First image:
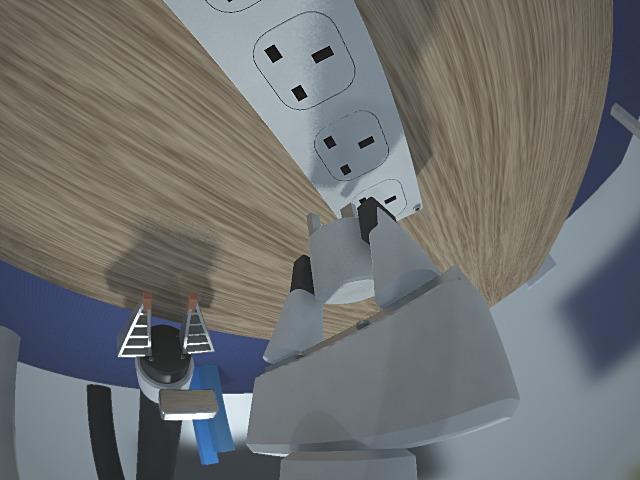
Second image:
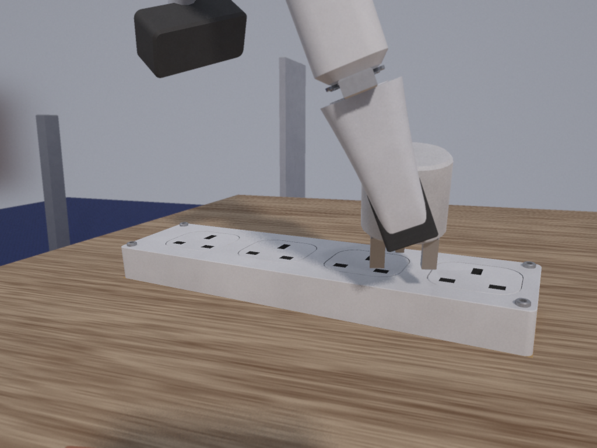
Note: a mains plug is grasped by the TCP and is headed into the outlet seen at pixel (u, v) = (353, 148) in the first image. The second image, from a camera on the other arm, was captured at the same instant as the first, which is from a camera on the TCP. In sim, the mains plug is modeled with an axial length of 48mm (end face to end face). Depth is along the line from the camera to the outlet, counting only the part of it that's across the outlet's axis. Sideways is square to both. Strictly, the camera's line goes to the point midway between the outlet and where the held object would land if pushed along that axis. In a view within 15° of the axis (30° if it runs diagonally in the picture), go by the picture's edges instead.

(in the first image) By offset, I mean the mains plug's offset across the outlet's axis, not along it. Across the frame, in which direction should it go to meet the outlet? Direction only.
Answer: right

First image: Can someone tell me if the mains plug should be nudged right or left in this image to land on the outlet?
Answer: It should be nudged right.

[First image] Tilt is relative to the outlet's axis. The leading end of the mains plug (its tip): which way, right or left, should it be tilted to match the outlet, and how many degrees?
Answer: Left, 8°

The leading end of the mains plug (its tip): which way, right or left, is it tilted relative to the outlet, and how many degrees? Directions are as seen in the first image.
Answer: Right, 8°

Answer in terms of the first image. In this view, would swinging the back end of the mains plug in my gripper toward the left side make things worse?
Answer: Yes

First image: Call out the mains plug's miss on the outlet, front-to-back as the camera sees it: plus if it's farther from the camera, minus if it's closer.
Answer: +26.7 mm

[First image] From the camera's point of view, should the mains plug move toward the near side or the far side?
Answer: Toward the near side.

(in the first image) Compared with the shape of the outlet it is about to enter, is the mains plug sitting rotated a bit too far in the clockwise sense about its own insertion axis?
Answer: No

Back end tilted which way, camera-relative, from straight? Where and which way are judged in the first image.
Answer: Away from the camera.
